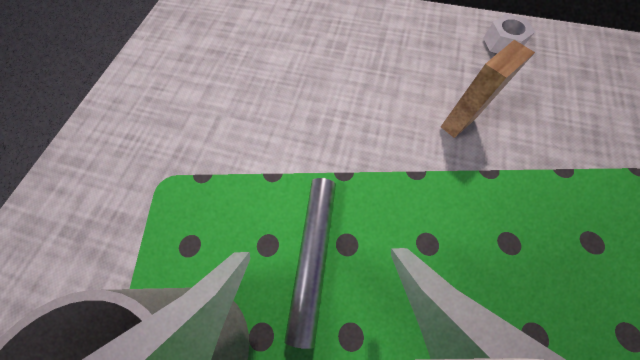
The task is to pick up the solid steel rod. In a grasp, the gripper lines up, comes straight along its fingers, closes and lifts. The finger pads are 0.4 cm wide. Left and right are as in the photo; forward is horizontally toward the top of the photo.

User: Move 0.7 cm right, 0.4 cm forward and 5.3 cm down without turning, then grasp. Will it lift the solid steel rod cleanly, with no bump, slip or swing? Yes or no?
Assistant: Yes

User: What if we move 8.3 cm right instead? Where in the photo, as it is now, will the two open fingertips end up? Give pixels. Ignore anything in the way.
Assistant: [427, 254] and [572, 251]

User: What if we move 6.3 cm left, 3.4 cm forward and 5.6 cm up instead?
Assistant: [18, 128] and [220, 121]

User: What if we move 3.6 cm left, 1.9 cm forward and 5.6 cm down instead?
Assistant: [223, 235] and [317, 233]

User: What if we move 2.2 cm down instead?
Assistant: [261, 259] and [381, 256]
